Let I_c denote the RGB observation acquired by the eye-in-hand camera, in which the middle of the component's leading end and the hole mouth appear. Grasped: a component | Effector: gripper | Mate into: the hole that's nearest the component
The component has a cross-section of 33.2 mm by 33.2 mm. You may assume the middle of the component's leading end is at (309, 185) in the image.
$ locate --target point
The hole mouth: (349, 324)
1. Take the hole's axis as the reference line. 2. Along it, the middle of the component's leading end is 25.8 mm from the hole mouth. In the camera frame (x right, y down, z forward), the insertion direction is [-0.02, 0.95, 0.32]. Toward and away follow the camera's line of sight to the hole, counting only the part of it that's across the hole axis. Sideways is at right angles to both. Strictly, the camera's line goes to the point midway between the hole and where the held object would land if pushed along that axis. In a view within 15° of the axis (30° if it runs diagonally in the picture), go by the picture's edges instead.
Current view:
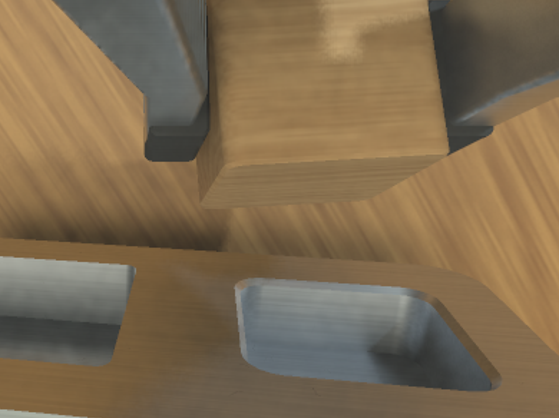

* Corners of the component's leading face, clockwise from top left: (230, 166), (451, 153), (367, 200), (201, 209)
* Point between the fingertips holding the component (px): (290, 101)
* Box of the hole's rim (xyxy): [239, 278, 505, 390]
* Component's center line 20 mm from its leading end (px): (296, 73)
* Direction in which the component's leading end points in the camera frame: [0.06, 0.98, -0.17]
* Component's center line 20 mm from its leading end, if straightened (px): (323, 63)
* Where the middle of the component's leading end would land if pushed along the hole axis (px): (292, 324)
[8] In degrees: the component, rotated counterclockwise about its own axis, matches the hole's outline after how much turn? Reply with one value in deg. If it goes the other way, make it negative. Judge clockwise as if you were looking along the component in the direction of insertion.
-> -8
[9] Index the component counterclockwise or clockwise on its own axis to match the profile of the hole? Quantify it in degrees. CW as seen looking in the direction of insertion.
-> 8 degrees clockwise
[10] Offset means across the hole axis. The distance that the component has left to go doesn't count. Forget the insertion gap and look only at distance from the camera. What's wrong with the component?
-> Too close to the camera.
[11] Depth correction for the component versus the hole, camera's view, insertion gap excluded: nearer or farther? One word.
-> farther
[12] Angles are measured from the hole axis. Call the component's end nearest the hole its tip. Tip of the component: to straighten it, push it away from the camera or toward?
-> Away
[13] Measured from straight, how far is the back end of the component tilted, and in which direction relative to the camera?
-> 25°, away from the camera
